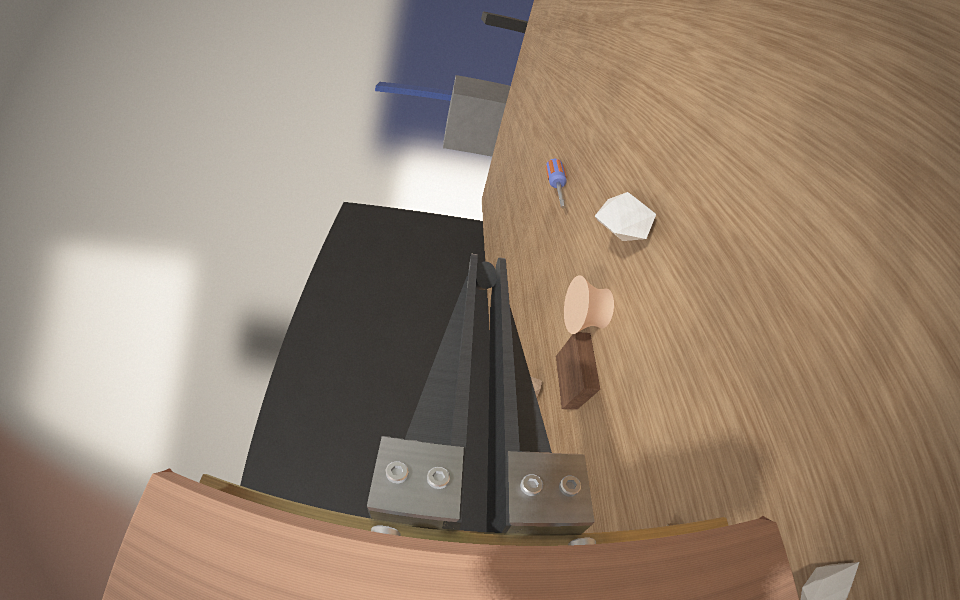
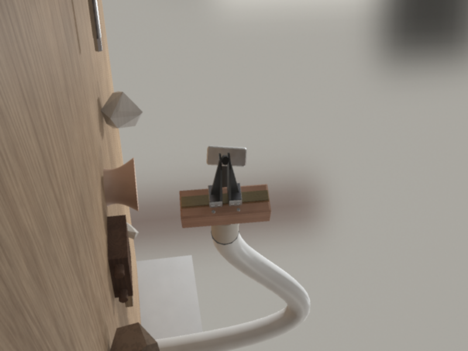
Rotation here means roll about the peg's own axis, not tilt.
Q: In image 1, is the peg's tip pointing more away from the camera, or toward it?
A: Away
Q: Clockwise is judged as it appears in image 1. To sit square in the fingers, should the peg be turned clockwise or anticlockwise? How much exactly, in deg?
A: Clockwise, 17°
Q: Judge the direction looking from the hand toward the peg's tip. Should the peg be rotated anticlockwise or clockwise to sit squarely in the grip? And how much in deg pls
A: Clockwise, 17°
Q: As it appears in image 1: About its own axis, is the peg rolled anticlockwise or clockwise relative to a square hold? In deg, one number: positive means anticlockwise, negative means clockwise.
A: 17
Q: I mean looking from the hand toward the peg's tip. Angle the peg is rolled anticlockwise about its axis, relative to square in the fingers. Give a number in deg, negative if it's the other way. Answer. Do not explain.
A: 17
